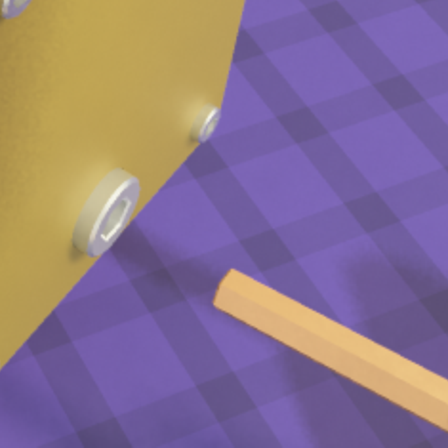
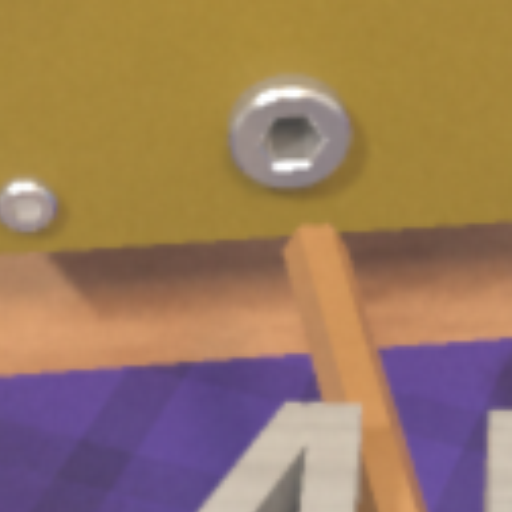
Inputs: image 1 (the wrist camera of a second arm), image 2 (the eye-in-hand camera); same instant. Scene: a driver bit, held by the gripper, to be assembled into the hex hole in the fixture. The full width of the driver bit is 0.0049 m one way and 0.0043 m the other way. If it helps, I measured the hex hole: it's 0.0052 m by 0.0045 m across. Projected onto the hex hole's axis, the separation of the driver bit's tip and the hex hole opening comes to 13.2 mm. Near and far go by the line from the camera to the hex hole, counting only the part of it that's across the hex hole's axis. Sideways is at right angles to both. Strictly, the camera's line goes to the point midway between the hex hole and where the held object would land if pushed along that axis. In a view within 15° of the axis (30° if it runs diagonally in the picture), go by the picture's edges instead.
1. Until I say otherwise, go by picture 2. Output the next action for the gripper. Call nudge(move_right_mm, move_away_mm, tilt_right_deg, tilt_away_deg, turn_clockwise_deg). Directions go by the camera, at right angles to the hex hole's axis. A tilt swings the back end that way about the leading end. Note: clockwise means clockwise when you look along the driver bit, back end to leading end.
nudge(-0.1, -0.7, -3, 4, 0)
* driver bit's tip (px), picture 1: (222, 287)
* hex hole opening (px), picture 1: (116, 219)
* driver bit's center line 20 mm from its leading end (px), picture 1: (405, 384)
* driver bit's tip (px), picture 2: (313, 246)
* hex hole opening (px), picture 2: (291, 142)
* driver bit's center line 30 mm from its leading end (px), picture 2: (381, 483)
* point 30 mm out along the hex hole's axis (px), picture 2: (338, 380)
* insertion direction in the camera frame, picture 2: [-0.20, -0.67, 0.71]
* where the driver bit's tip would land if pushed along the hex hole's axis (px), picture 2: (294, 148)
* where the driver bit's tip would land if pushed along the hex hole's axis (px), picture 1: (116, 221)

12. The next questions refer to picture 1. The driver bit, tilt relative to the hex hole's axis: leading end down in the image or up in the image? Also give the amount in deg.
down, 4°

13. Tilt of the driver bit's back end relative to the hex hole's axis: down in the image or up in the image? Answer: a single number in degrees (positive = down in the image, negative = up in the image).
-4
